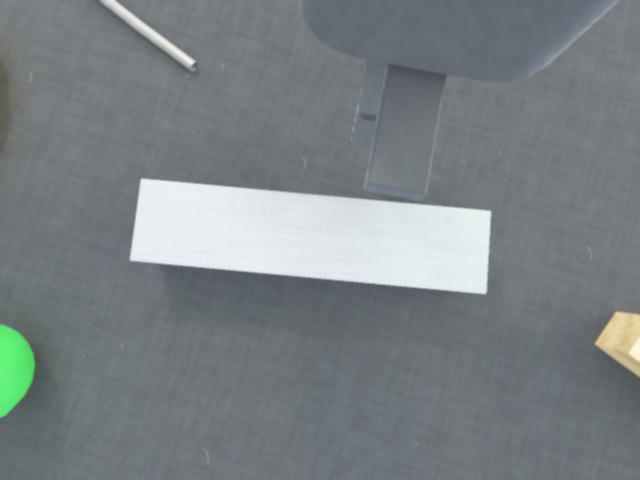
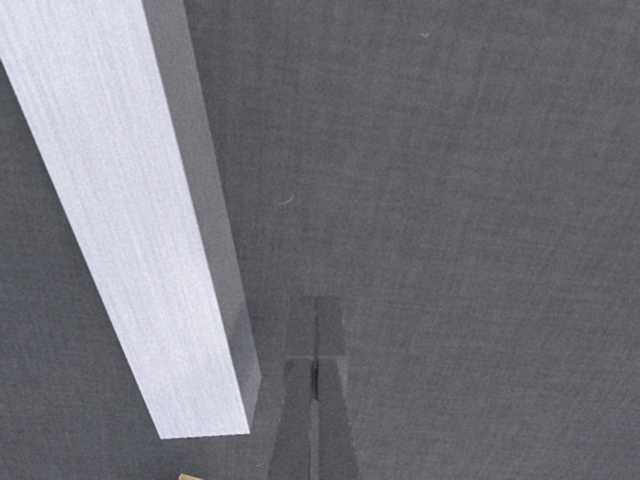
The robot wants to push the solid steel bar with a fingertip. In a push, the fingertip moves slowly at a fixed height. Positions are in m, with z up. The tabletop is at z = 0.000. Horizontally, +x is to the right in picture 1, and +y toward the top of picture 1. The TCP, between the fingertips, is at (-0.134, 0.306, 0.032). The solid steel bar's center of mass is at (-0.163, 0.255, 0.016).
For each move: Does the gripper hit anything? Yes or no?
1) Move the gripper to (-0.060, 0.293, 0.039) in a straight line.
No
